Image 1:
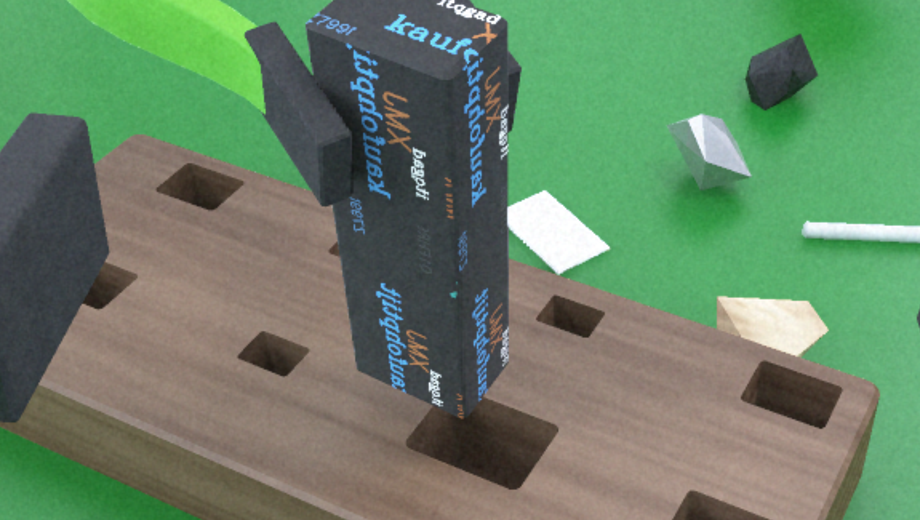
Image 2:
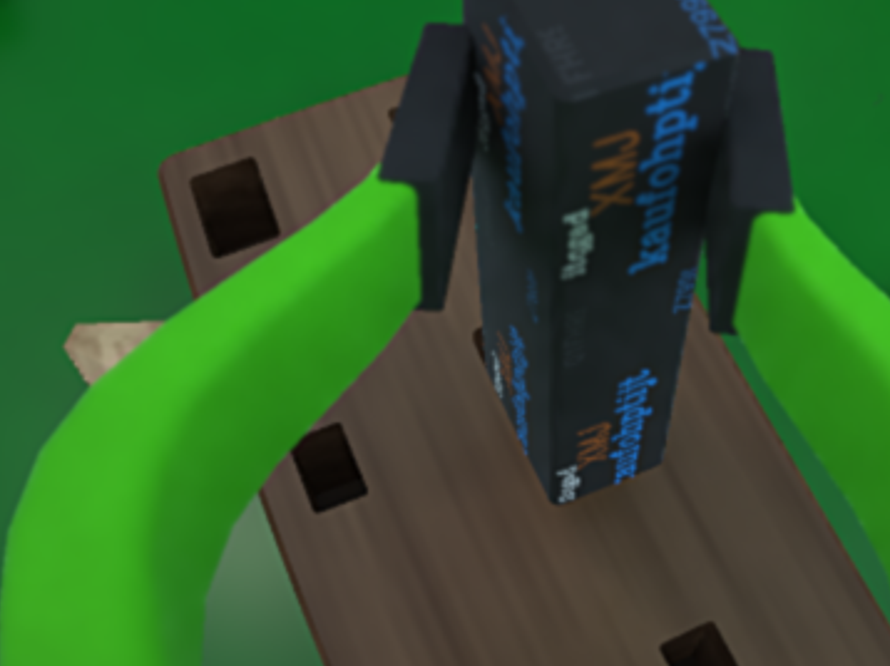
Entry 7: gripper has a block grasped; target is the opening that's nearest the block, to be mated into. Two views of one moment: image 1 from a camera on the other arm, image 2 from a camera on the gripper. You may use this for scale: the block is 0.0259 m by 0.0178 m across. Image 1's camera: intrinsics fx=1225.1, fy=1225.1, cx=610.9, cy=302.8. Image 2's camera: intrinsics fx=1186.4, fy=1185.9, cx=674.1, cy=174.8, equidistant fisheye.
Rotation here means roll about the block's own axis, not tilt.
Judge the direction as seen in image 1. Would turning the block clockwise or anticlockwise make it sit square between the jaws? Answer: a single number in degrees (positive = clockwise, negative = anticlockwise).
28
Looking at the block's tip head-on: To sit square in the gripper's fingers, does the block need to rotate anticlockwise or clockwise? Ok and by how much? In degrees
28° anticlockwise
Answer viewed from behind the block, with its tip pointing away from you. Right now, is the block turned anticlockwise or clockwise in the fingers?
Anticlockwise
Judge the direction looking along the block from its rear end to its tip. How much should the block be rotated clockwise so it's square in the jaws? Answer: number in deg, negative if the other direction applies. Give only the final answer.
28
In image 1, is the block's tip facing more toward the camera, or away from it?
Away
